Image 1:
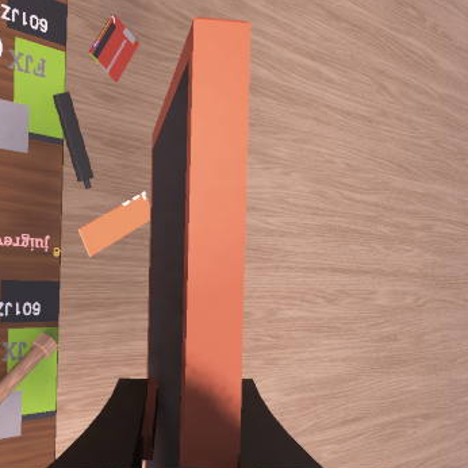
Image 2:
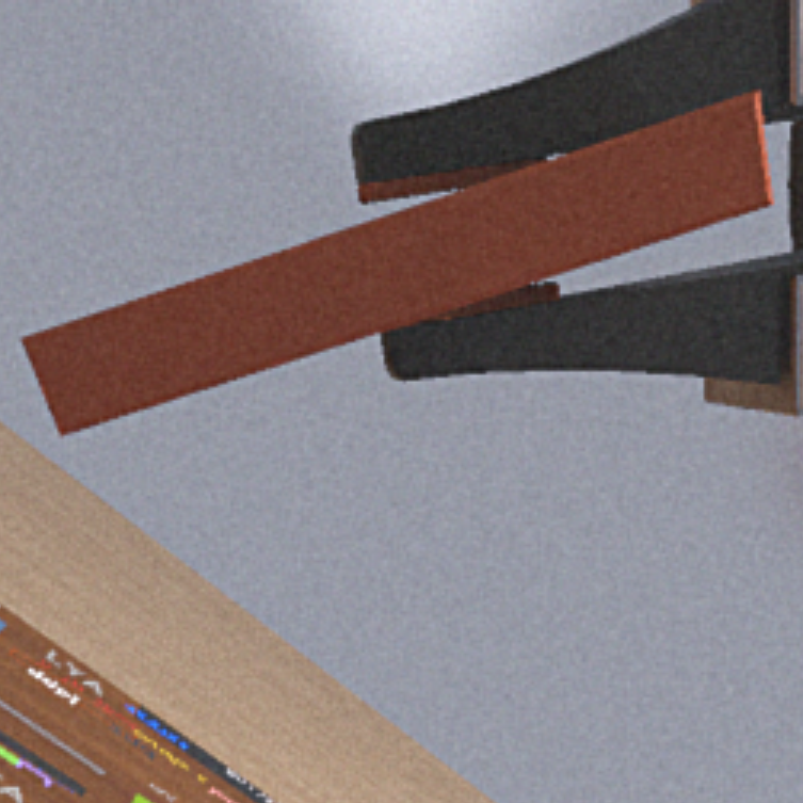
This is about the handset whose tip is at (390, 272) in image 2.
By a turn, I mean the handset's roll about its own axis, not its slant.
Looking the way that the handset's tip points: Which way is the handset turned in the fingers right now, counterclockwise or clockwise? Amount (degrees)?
clockwise, 8°
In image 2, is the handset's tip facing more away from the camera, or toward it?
toward
